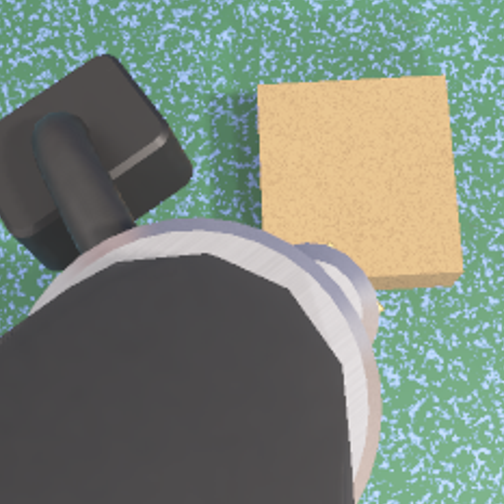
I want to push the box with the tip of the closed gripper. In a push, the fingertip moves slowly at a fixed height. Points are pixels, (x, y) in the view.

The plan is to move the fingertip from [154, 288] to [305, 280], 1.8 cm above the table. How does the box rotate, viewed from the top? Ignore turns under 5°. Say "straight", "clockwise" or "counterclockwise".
counterclockwise
